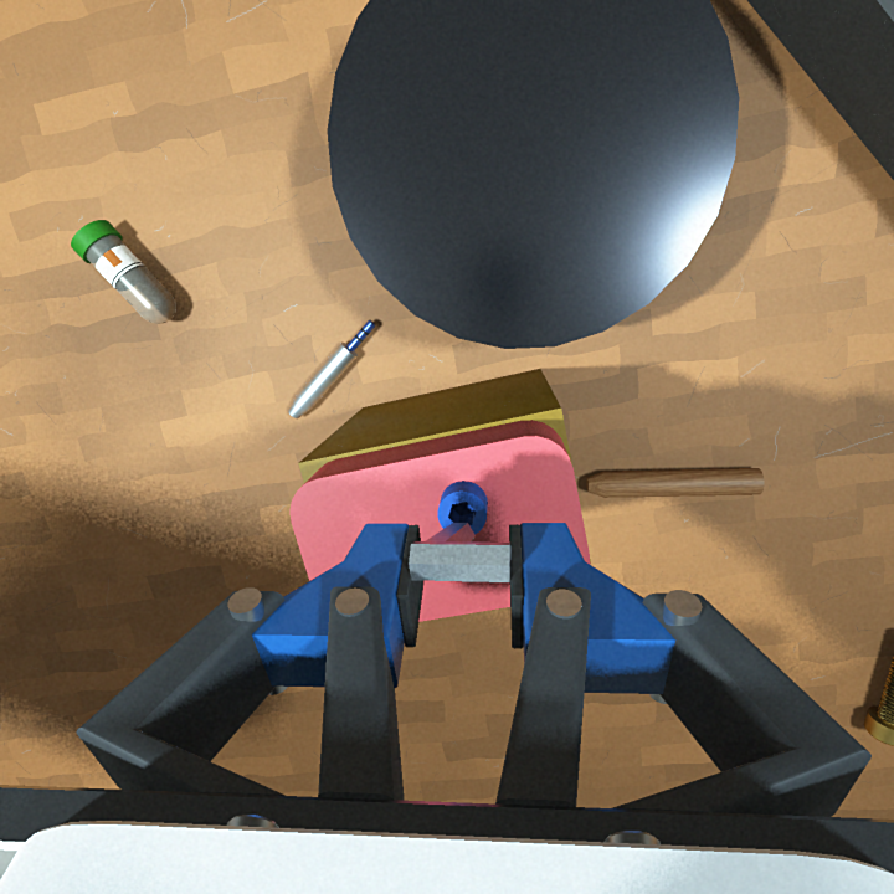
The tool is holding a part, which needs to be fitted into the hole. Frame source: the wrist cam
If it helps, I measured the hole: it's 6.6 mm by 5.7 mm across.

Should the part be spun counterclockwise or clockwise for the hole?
Counterclockwise
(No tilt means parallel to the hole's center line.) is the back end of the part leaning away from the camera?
no
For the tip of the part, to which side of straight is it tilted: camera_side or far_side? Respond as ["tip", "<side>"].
["tip", "far_side"]
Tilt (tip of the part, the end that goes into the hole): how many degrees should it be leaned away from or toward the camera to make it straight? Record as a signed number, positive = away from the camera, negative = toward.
-16°
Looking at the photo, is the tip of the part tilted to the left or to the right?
To the right.
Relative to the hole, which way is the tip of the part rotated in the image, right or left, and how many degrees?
Right, 6 degrees
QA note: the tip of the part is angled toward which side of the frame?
Right
